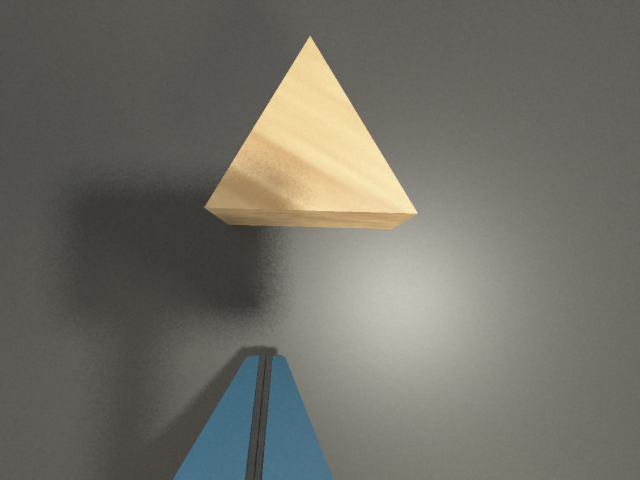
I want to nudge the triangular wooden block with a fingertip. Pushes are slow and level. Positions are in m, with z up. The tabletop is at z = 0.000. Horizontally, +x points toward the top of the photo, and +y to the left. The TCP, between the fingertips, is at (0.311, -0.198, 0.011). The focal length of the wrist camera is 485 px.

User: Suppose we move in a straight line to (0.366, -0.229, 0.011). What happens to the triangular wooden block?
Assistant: It slides, and turns counterclockwise by about 45° (seen from above).
